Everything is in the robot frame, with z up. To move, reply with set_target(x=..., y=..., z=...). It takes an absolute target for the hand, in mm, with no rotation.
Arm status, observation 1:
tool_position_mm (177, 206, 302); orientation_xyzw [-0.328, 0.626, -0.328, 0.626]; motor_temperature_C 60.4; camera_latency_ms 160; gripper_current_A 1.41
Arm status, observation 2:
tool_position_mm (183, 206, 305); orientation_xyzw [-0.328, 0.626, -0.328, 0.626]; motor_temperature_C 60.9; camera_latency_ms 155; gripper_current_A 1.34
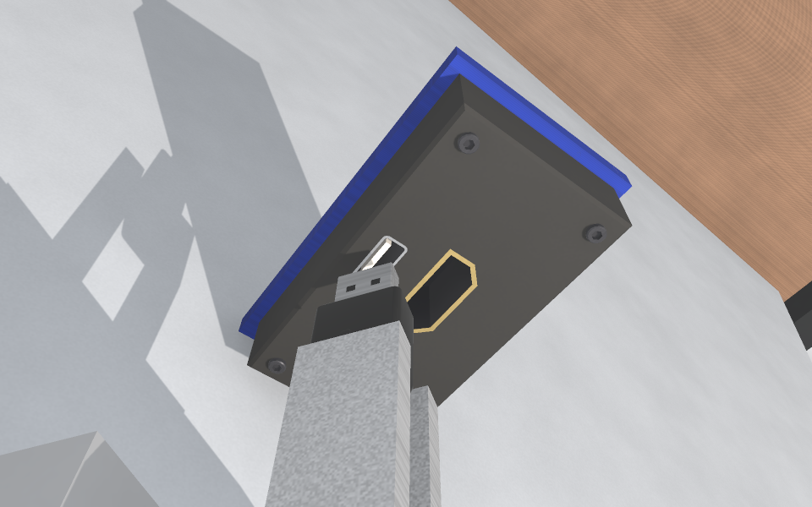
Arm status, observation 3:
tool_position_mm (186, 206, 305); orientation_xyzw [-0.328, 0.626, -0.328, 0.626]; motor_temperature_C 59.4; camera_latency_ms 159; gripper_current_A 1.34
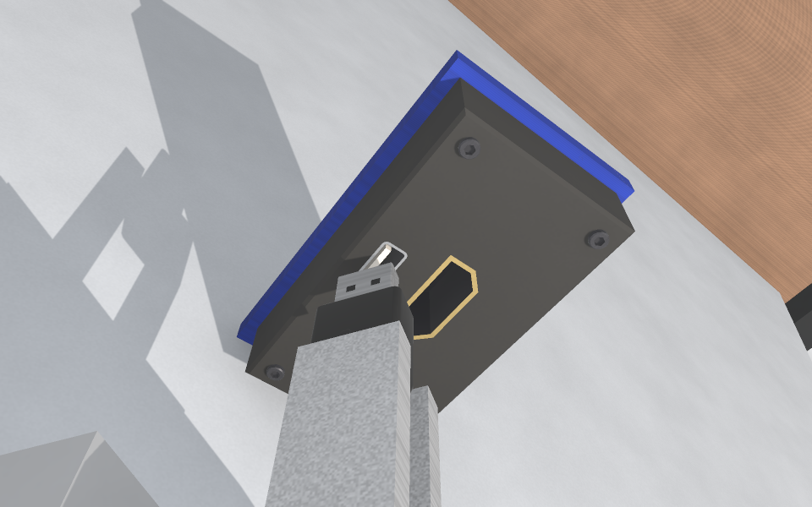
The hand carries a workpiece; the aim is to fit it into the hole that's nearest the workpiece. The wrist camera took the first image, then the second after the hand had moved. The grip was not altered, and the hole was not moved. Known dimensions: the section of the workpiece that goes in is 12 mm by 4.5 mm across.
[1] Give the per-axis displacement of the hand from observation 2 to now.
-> (3, 0, 0)
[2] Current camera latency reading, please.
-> 159 ms
